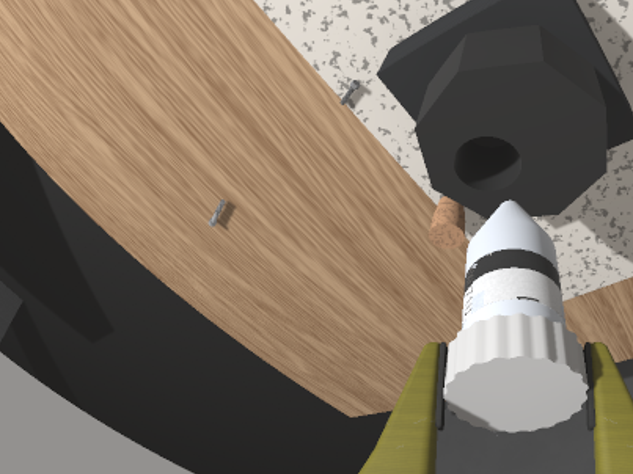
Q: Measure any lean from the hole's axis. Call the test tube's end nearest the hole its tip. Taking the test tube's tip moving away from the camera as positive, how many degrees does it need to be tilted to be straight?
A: -5.6°
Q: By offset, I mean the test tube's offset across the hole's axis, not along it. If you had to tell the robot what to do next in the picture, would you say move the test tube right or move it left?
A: I'd say move it left.
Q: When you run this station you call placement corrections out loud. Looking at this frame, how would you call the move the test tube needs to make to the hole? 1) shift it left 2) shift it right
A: 1
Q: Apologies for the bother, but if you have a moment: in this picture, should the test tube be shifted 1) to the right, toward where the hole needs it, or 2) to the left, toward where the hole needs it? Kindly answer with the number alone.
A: 2
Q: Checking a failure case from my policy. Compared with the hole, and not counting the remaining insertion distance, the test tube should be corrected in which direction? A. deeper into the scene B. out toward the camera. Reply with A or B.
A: A
